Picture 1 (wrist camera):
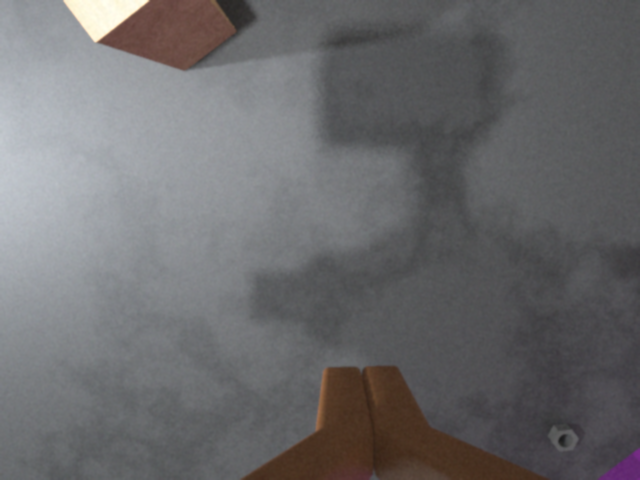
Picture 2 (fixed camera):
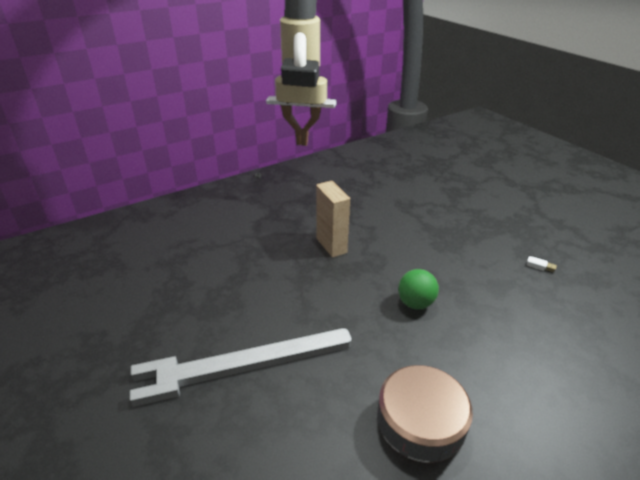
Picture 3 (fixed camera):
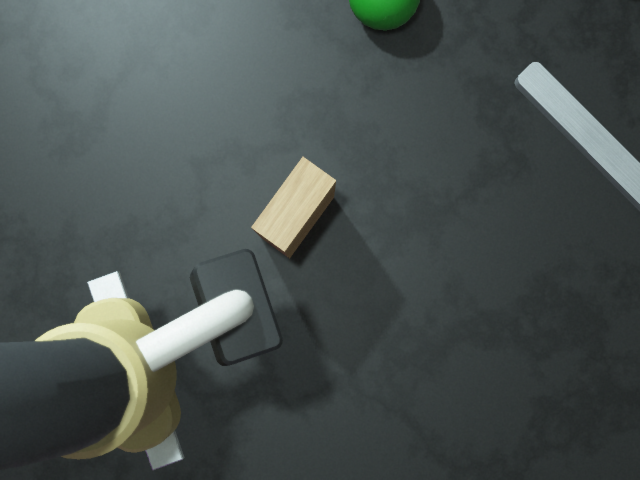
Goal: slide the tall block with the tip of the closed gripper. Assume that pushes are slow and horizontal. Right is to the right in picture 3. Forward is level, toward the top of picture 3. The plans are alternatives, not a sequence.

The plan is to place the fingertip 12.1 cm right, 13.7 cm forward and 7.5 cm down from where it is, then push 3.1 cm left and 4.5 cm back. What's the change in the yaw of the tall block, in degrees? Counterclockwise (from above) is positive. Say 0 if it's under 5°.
-21

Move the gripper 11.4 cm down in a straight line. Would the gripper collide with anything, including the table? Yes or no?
Yes

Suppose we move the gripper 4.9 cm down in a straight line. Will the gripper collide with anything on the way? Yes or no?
No

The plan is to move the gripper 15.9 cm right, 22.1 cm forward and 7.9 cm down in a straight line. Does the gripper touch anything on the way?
Yes.
